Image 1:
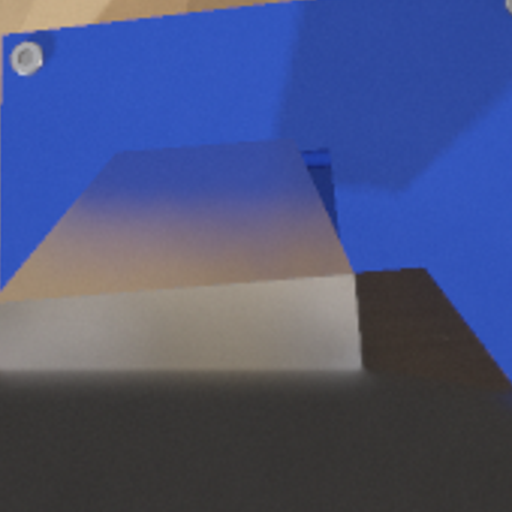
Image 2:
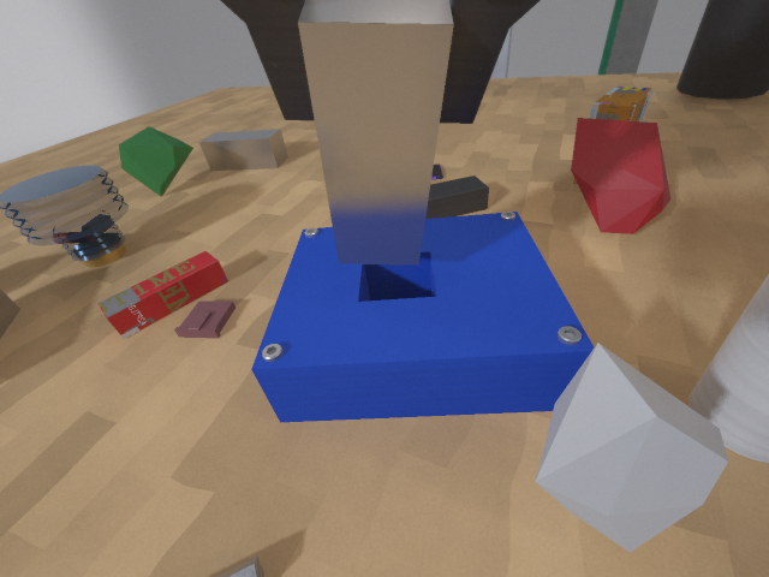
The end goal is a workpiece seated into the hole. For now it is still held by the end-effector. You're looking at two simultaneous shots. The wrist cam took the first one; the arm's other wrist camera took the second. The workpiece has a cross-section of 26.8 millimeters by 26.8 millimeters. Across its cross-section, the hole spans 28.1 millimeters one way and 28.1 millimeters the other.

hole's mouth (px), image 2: [396, 274]

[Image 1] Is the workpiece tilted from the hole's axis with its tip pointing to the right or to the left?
left
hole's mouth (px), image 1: [256, 240]

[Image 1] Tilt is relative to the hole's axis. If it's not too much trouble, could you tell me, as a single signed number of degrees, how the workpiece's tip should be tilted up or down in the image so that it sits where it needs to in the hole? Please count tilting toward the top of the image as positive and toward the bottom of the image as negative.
-16.9°

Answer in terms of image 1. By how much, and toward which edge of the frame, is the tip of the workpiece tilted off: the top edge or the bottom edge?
16.9° toward the top edge
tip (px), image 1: [211, 234]
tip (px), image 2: [379, 234]
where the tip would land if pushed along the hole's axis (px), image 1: [229, 240]
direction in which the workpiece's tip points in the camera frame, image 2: [-0.01, 0.54, 0.84]
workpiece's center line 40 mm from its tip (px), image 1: [201, 329]
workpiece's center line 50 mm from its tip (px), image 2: [378, 93]
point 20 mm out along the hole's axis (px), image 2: [392, 229]
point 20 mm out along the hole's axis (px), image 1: [240, 234]
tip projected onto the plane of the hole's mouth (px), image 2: [385, 275]

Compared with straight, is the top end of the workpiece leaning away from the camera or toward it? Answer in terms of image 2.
Toward

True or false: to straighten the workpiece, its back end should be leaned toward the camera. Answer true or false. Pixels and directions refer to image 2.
false
